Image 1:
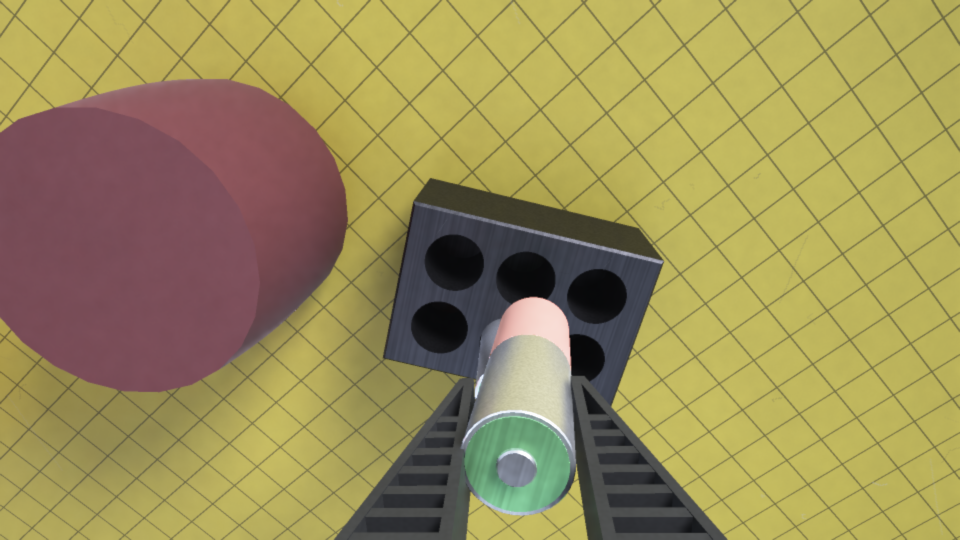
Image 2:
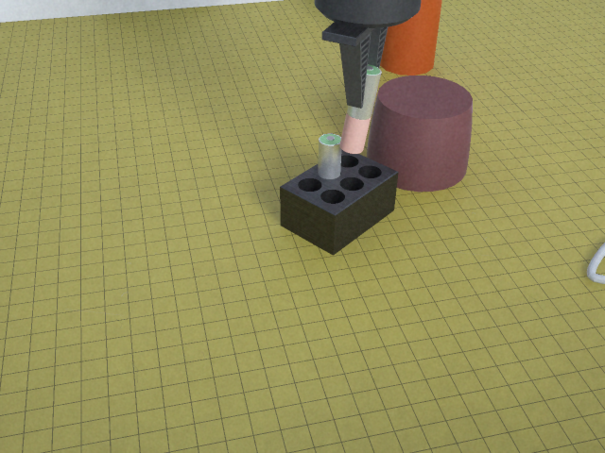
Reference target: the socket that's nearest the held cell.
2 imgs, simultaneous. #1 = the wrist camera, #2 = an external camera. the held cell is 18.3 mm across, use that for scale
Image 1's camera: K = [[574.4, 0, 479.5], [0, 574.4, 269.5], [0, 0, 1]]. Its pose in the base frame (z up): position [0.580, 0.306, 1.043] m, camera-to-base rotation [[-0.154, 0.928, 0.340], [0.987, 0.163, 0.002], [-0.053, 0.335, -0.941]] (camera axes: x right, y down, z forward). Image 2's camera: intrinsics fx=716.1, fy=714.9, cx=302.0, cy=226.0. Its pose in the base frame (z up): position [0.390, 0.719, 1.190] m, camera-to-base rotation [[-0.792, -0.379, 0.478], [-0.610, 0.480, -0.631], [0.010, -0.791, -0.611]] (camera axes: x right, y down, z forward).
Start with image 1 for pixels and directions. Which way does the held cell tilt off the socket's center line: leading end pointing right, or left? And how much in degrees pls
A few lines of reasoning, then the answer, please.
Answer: Leading end at (533,330)
50 mm back along its center line: (522,419)
If it were straight, that would be at (543,448)
The difference has a component of 18.8 px left
At about 5.51 px/mm, that's 18.8 / 5.51 = 3.4 mm
Its tail end leans asin(3.4 / 50) = 4° that way, so its leading end points right
So: right, 4°
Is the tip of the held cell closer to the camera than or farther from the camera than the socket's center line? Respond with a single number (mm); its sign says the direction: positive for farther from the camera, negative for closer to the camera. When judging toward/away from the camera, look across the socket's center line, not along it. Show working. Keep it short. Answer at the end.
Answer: Image 1: leading end at (533,330), socket at (525,280)
Image 2: leading end at (351,147), socket at (351,183)
Let g be the gap along the axis, d the offset away from image 1's camera, and s the offset to the right in image 1
s ≈ 1.3 mm
In image 1 it looks 13.4 mm out along the axis: 0.35 g + 0.94 d - 0.01 s = 13.4
In image 2 it looks 27.4 mm out along the axis: 0.83 g + 0.17 d - 0.53 s = 27.4
Solving: g = 33.5 mm, d = 1.8 mm
So: 1.8
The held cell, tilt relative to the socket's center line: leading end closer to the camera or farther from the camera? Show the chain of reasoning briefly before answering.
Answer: Leading end at (533,330)
50 mm back along its center line: (522,419)
If it were straight, that would be at (543,448)
The difference has a component of 28.3 px closer to the camera
At about 4.65 px/mm, that's 28.3 / 4.65 = 6.1 mm
Its tail end leans asin(6.1 / 50) = 7° that way, so its leading end points farther from the camera
So: farther
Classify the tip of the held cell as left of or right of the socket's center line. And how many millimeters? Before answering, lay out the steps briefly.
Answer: Leading end at (533,330), socket at (525,280)
Gap along the axis ≈ 33.6 mm
Pushed straight in, it lands at (530,284)
Its miss has a component of 4.1 px right
Scale that way ≈ 3.14 px/mm
Offset = 4.1 / 3.14 = 1.3 mm
So: right, 1.3 mm
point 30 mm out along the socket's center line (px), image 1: (528,319)
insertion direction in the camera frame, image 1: [0.05, -0.34, 0.94]
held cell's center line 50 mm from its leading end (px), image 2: (364,88)
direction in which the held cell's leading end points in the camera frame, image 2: [-0.15, 0.79, 0.59]
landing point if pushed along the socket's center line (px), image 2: (349,184)
